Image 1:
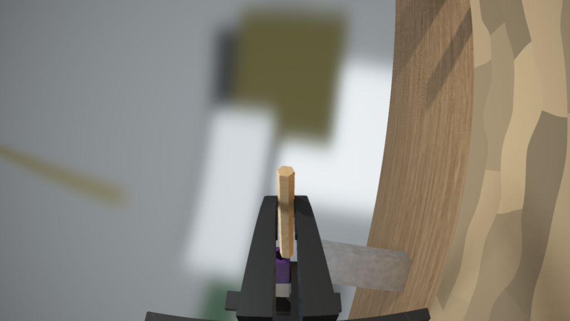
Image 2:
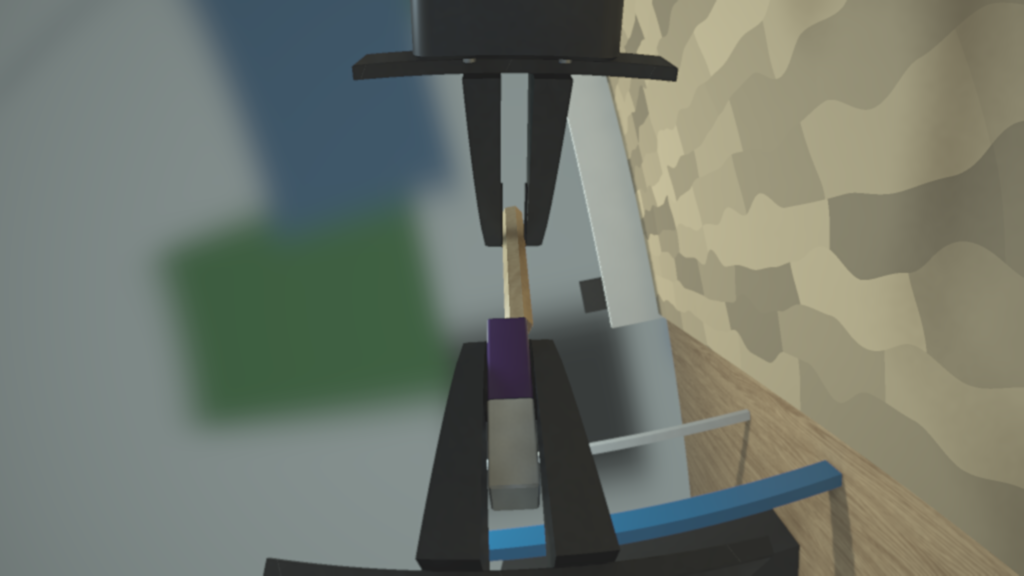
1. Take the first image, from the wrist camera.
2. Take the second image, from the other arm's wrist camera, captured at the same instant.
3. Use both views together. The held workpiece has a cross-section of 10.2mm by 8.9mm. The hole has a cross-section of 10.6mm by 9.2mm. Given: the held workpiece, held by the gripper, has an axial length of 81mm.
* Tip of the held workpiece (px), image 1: (286,253)
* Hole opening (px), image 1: (281,254)
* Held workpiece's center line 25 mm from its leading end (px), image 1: (286,233)
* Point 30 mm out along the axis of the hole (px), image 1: (280,231)
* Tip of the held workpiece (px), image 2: (519,327)
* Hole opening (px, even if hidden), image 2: (507,333)
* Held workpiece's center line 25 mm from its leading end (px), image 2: (516,284)
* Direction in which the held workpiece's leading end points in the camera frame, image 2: [0.05, 0.63, -0.77]
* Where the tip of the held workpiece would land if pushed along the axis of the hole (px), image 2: (519,332)
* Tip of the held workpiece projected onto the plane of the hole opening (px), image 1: (286,255)
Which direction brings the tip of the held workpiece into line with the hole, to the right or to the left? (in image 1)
Left
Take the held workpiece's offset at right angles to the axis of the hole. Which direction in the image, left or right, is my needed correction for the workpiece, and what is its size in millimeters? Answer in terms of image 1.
Left, 4.2 mm
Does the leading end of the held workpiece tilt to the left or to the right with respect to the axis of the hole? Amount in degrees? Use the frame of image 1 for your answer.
0°
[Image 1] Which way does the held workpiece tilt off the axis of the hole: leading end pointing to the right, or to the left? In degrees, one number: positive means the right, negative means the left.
0
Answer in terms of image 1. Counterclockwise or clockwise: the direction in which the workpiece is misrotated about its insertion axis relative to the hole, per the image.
counterclockwise
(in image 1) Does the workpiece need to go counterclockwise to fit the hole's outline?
No
